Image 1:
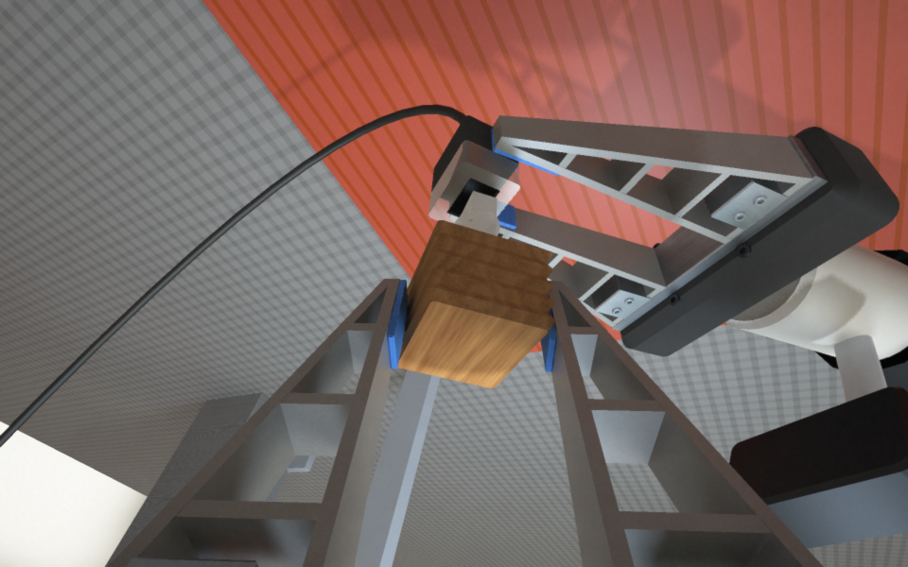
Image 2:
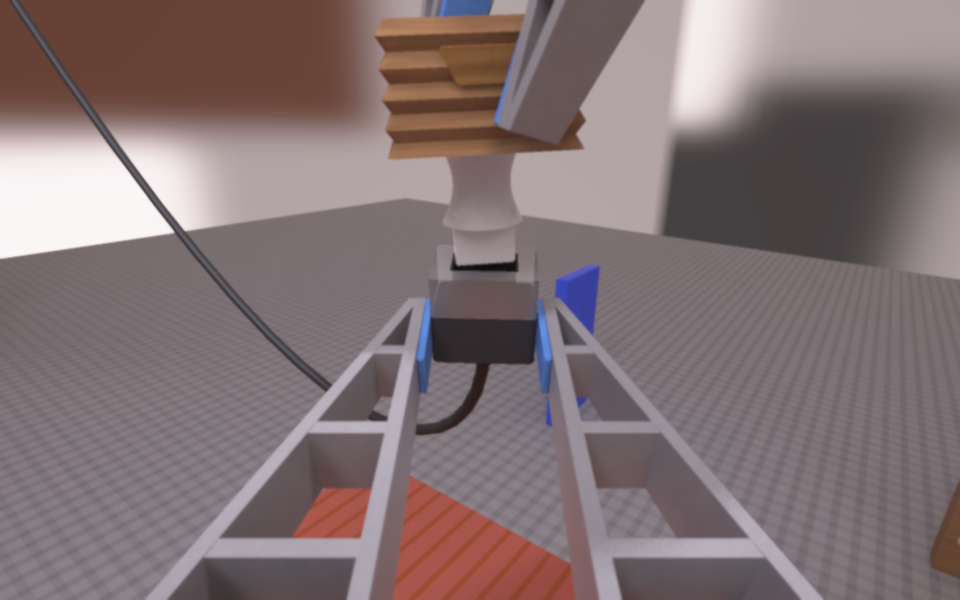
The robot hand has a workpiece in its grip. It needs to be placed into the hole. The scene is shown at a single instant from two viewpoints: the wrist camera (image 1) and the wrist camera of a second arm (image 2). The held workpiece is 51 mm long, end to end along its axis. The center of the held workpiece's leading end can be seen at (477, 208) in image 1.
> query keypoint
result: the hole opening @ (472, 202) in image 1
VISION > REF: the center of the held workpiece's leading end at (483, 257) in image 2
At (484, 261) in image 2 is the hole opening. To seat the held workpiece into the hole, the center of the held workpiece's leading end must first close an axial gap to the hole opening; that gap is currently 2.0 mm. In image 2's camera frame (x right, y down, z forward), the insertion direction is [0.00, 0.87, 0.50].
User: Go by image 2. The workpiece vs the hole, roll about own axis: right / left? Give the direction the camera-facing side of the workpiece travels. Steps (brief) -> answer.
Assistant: Across its tip, its midline runs from (456, 259) to (510, 255)
Matched to the hole, that would run from (456, 257) to (511, 256)
So it's rolled about 8° right
=> right
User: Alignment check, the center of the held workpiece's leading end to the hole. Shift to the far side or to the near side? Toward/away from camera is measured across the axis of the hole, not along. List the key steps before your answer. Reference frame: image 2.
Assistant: Image 2: tip at (483, 257), hole at (484, 261)
Image 1: tip at (477, 208), hole at (472, 202)
Let g be the gap along the axis, d the offset away from image 2's camera, and s the offset to the right in image 2
s ≈ -0.2 mm
In image 2 it looks 1.1 mm out along the axis: 0.91 g + 0.42 d = 1.1
In image 1 it looks 1.4 mm across the axis (right is positive): -0.91 d + 0.42 s = 1.4
Solving: g = 2.0 mm, d = -1.6 mm
=> far side
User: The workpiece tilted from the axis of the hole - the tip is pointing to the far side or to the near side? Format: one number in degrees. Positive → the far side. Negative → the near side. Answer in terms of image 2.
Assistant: -1
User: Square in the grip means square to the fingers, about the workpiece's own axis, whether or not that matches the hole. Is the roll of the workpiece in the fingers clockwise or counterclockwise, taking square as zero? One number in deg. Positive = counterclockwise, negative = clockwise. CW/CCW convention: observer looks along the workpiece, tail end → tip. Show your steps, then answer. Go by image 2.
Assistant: Across its tip, its midline runs from (456, 259) to (510, 255)
Square in the fingers, that would run from (458, 262) to (508, 251)
So it's rolled about 20° clockwise
=> -20
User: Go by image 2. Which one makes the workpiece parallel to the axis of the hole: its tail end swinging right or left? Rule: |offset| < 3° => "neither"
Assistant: neither
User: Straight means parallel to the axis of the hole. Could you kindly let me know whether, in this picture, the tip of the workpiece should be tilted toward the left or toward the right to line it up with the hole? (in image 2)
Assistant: The tip should be tilted toward the left.
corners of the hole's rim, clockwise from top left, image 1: (471, 179), (498, 191), (474, 222), (448, 212)
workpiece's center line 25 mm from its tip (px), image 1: (472, 271)
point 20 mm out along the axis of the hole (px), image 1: (471, 249)
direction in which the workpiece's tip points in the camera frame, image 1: [0.08, -0.80, 0.59]
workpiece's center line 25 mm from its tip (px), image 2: (480, 150)
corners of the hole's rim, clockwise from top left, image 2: (455, 253), (515, 254), (516, 270), (452, 269)
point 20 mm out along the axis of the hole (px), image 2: (485, 181)
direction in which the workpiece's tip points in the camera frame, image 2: [0.03, 0.88, 0.48]
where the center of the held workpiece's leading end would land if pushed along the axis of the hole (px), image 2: (483, 264)
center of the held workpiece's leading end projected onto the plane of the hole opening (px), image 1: (477, 204)
